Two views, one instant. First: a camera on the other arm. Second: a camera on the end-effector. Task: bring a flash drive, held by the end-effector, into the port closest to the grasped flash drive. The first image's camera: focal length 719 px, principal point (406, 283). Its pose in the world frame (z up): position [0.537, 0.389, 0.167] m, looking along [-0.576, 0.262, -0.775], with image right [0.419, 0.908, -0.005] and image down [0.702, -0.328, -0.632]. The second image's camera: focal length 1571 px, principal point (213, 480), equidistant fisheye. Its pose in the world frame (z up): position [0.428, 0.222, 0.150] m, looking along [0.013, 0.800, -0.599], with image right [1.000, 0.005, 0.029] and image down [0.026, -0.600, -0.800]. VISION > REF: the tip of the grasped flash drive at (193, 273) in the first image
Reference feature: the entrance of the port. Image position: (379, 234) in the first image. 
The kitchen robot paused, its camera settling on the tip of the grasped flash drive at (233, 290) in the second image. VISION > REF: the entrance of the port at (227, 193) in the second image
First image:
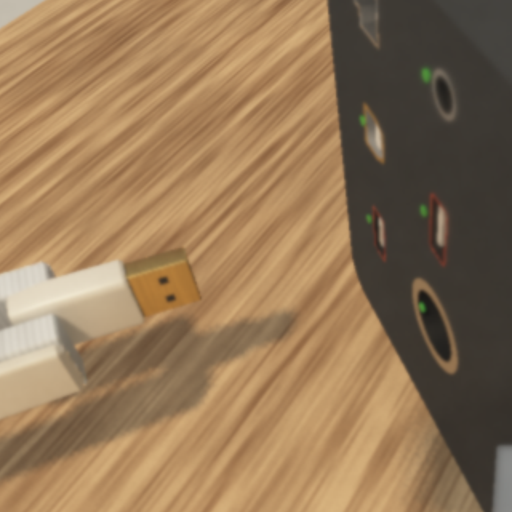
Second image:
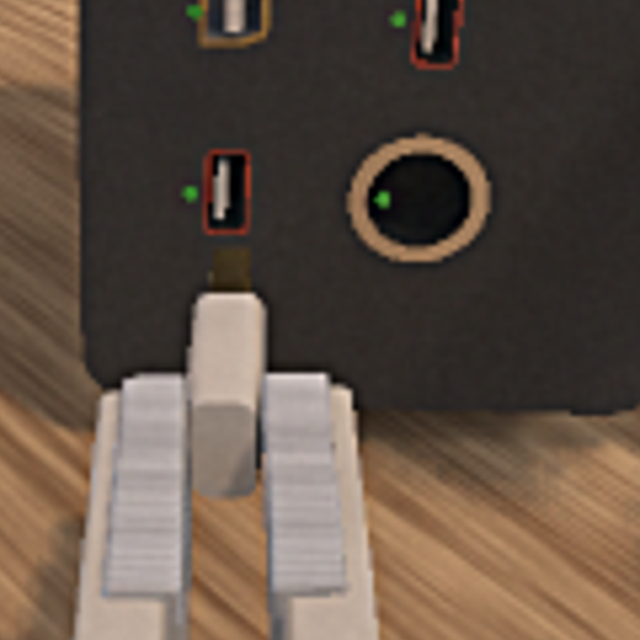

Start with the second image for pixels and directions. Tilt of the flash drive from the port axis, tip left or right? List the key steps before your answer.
Tip at (233, 290)
30 mm back along its center line: (224, 431)
If it were straight, that would be at (234, 431)
The difference has a component of 10.3 px left
At about 9.41 px/mm, that's 10.3 / 9.41 = 1.1 mm
Its back end leans asin(1.1 / 30) = 2° that way, so its tip points right
Answer: Right
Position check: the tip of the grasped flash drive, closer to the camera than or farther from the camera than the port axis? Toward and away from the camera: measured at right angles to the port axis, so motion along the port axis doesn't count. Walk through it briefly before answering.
The second image: tip at (233, 290), port at (227, 193)
The first image: tip at (193, 273), port at (379, 234)
Let g be the gap along the axis, d the offset away from the second image's camera, and s the offset to the right in the second image
s ≈ 0.7 mm
In the second image it looks 11.9 mm out along the axis: 0.44 g + 0.9 d = 11.9
In the first image it looks 38.8 mm out along the axis: 0.97 g + 0.18 d - 0.17 s = 38.8
Solving: g = 41.4 mm, d = -7.0 mm
Answer: Closer
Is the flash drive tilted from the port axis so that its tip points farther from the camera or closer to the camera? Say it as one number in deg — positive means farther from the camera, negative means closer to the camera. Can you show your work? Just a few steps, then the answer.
Tip at (233, 290)
30 mm back along its center line: (224, 431)
If it were straight, that would be at (234, 431)
The difference has a component of 0.3 px closer to the camera
At about 7.7 px/mm, that's 0.3 / 7.7 = 0.0 mm
Its back end leans asin(0.0 / 30) = 0° that way
Answer: 0
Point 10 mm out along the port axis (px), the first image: (338, 248)
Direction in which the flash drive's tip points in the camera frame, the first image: [0.92, -0.30, 0.24]
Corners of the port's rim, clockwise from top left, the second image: (210, 153), (247, 155), (243, 232), (208, 231)
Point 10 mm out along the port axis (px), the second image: (227, 224)
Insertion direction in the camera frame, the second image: [0.01, -0.60, 0.80]
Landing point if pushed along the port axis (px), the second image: (231, 148)
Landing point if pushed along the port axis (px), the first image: (378, 212)
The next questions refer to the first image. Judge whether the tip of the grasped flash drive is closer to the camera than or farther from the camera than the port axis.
Closer
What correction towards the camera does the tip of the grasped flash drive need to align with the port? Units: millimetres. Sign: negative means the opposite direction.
-5.7
